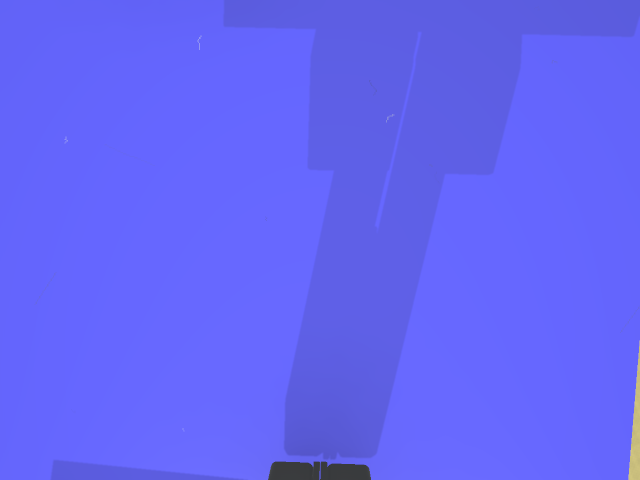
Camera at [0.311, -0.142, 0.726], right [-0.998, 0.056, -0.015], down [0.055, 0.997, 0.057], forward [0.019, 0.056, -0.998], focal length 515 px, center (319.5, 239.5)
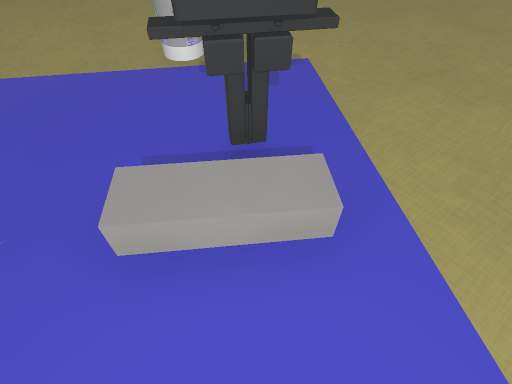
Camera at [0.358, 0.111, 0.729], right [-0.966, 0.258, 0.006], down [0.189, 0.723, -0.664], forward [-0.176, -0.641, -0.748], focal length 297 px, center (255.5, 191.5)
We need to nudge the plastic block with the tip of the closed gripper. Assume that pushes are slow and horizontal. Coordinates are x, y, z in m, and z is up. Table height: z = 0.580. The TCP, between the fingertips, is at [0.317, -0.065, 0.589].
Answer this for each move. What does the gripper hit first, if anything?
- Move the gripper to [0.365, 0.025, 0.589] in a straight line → The plastic block
